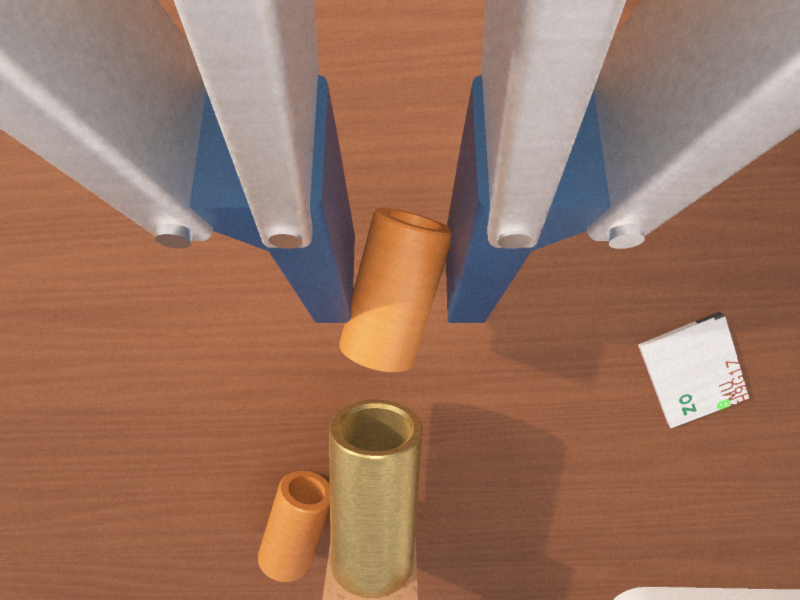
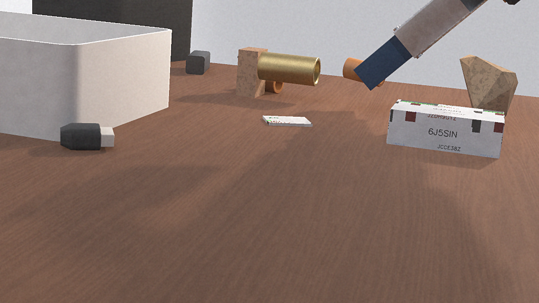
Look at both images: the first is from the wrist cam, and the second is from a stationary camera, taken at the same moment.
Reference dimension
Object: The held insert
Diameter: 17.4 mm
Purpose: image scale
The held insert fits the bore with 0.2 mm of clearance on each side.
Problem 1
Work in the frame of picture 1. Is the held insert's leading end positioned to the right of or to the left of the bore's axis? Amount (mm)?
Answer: 0 mm

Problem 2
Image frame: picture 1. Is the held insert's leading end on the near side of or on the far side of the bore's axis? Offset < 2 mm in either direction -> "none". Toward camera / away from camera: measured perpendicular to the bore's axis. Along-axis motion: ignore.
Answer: near side

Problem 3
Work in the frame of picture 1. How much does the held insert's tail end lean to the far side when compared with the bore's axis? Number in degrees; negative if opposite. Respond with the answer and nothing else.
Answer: +5

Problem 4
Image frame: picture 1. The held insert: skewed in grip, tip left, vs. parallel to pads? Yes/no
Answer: yes

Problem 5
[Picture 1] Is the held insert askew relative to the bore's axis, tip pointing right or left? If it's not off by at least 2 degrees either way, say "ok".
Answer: left

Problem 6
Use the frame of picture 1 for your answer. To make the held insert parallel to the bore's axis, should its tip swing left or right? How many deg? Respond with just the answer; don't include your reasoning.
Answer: 13 degrees right
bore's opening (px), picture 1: (376, 425)
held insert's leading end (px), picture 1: (376, 352)
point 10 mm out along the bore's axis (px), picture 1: (376, 392)
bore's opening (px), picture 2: (317, 72)
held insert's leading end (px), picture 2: (347, 67)
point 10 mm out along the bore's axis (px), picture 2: (328, 73)
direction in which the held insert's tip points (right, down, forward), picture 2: [-0.84, -0.28, 0.46]
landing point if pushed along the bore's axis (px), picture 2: (317, 64)
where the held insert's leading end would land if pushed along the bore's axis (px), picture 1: (374, 442)

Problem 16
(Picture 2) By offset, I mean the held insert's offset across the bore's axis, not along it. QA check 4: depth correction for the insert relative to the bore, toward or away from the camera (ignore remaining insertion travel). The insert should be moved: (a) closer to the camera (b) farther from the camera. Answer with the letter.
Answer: b
